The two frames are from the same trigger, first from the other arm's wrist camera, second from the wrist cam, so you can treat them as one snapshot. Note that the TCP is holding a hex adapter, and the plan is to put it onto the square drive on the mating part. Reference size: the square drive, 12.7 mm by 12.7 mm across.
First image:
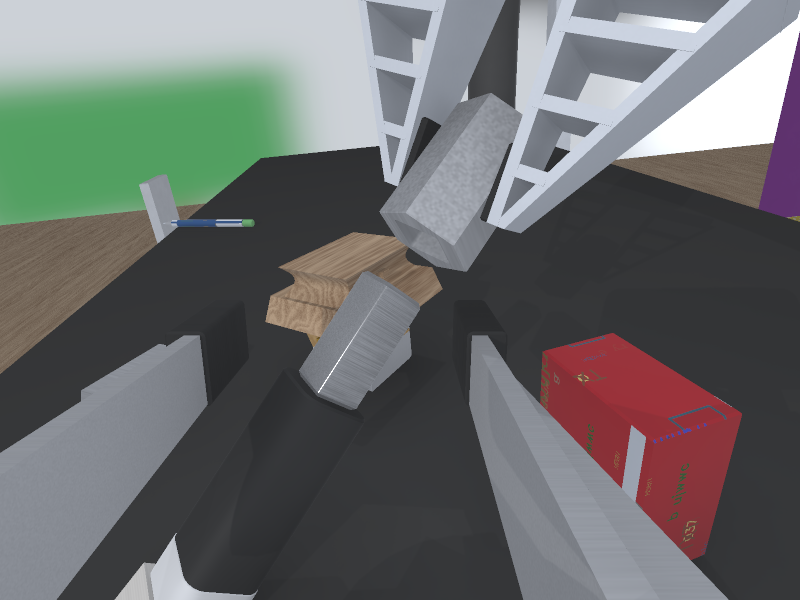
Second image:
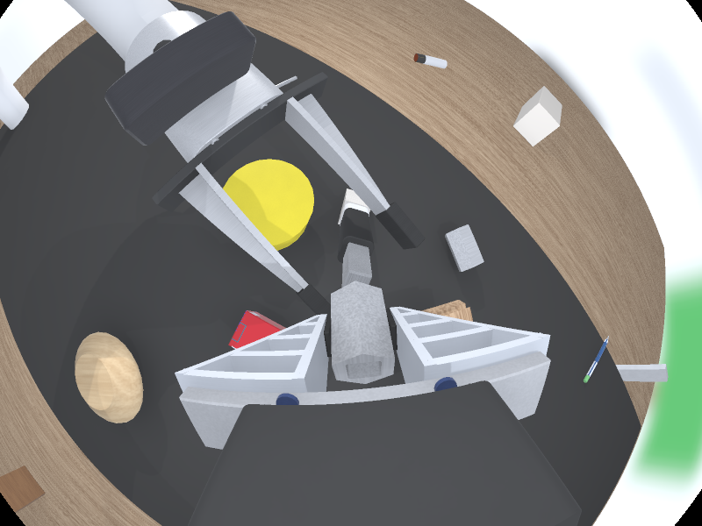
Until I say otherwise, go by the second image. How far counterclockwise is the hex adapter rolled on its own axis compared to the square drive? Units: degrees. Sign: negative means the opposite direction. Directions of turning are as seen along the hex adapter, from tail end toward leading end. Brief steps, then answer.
Across its leading end, its midline runs from (332, 302) to (381, 297)
Matched to the square drive, that would run from (333, 296) to (379, 304)
So it's rolled about 22° counterclockwise
So: +22
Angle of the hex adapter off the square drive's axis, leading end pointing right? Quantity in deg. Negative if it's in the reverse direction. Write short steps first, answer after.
Leading end at (357, 300)
30 mm back along its center line: (362, 356)
If it were straight, that would be at (358, 350)
The difference has a component of 3.9 px right
At about 2.6 px/mm, that's 3.9 / 2.6 = 1.5 mm
Its tail end leans asin(1.5 / 30) = 3° that way, so its leading end points left
So: -3
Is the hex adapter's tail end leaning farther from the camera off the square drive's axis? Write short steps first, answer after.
If it were straight, the hex adapter would be seen about 40° from end-on
It's seen about 48° from end-on
Its tail end leans 48 - 40 = 8° farther from the camera, so its leading end points closer to the camera
So: Yes
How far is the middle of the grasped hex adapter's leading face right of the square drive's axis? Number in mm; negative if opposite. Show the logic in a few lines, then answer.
Leading end at (357, 300), square drive at (356, 283)
Gap along the axis ≈ 13.3 mm
Pushed straight on, it lands at (356, 283)
Its miss has a component of 0.3 px left
Scale that way ≈ 1.98 px/mm
Offset = 0.3 / 1.98 = 0.2 mm
So: -0.2
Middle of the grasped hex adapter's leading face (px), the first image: (422, 242)
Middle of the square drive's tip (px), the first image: (393, 287)
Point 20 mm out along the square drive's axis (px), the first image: (436, 219)
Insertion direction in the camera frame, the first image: [-0.54, 0.84, -0.02]
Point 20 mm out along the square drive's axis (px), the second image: (357, 310)
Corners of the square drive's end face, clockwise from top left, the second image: (349, 272), (370, 277), (363, 293), (343, 289)
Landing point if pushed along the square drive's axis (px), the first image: (393, 287)
